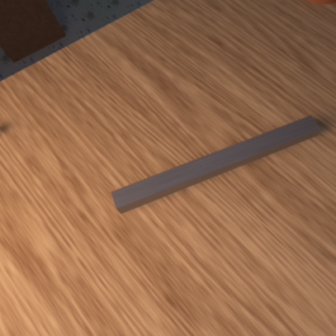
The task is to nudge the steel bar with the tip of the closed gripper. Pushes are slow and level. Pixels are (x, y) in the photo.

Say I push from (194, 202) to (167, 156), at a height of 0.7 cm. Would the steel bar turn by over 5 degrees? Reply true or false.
true
